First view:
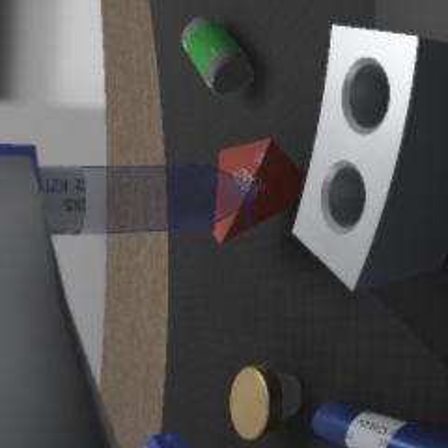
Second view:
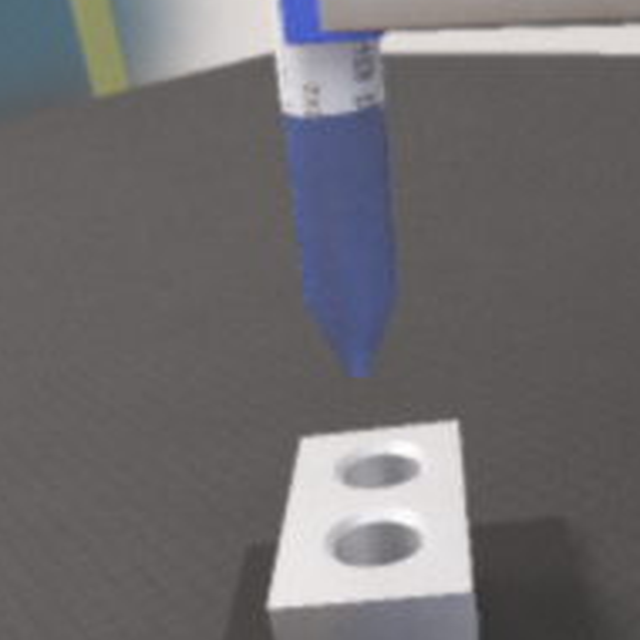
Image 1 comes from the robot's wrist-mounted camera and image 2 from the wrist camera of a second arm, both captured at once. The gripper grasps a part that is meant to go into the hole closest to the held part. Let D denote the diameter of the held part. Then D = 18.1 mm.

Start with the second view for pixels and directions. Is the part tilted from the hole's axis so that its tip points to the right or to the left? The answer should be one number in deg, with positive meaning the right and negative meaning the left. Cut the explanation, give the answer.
-3.0
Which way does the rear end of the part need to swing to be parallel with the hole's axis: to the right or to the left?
Left
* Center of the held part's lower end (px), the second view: (357, 373)
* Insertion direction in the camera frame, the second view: [0.17, 0.84, 0.52]
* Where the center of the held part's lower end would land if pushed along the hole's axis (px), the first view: (346, 187)
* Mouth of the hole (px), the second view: (376, 536)
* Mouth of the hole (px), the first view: (341, 197)
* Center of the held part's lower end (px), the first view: (253, 192)
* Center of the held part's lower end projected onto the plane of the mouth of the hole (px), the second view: (380, 527)
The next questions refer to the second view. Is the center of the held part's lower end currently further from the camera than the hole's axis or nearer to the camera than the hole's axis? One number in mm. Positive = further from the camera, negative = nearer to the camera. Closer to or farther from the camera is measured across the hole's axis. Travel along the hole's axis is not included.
4
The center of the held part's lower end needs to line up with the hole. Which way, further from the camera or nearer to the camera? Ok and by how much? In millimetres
4 mm nearer
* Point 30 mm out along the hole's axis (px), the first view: (270, 202)
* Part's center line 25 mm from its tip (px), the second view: (347, 255)
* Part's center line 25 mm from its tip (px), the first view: (177, 197)
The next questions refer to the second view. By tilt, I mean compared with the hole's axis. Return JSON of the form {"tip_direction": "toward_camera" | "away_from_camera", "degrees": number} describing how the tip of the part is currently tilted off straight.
{"tip_direction": "away_from_camera", "degrees": 1.6}
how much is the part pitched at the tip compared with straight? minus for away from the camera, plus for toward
-1.6°
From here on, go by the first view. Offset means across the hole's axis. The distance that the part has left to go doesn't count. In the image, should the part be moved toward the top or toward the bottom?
Bottom
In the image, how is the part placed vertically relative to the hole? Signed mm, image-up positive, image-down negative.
+3 mm
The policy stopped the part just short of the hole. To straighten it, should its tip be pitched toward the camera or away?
Its tip should be pitched toward the camera.
